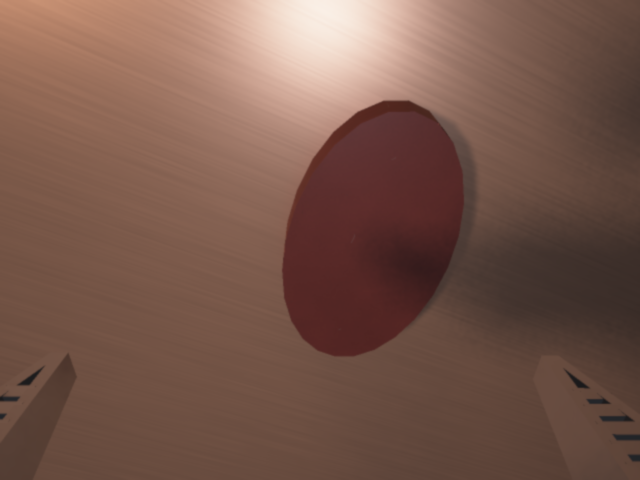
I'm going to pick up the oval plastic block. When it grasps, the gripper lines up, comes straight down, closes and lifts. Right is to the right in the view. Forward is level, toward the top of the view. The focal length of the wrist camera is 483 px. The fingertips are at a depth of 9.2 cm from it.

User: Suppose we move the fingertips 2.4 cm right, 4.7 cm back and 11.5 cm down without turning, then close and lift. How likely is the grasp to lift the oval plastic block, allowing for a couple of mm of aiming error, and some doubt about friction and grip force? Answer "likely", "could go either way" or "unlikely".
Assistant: likely

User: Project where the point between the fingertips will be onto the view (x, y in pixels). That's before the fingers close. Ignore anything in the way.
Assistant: (366, 245)

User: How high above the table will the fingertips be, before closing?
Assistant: 0.5 cm
